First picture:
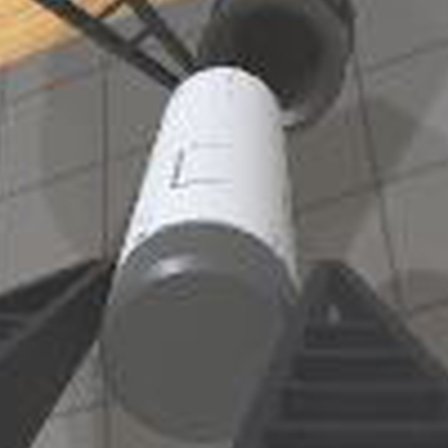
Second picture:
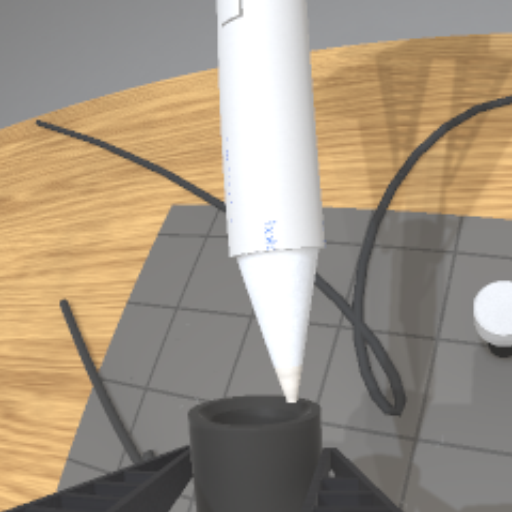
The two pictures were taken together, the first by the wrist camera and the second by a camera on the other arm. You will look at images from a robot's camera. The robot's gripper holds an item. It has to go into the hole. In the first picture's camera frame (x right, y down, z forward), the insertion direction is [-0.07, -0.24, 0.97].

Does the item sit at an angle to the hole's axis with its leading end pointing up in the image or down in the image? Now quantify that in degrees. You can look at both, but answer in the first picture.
2 degrees down
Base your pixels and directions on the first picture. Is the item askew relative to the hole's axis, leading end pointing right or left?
left
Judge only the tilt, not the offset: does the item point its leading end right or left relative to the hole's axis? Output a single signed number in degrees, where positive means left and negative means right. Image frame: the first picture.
5
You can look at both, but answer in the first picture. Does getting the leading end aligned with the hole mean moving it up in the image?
yes
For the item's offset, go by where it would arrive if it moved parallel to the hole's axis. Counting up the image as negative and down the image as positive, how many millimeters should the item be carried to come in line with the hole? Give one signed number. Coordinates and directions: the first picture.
-3.3 mm
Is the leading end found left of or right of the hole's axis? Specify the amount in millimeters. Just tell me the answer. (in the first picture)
7.7 mm left
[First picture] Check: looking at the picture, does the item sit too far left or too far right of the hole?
Too far left
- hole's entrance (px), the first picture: [270, 65]
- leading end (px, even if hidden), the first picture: [227, 87]
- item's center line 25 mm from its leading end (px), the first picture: [224, 119]
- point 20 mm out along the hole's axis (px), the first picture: [261, 92]
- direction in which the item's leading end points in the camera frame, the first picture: [-0.15, -0.21, 0.97]
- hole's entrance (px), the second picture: [254, 409]
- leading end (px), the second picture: [292, 402]
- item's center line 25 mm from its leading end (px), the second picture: [279, 275]
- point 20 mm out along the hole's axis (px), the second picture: [251, 311]
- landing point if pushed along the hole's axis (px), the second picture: [292, 412]
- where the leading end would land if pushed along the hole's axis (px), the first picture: [229, 84]
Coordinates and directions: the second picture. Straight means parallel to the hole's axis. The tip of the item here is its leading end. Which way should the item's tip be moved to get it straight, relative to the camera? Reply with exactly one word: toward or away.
away
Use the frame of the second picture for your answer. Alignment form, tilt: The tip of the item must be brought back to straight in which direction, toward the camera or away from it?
The tip must be brought back 3° away from the camera.
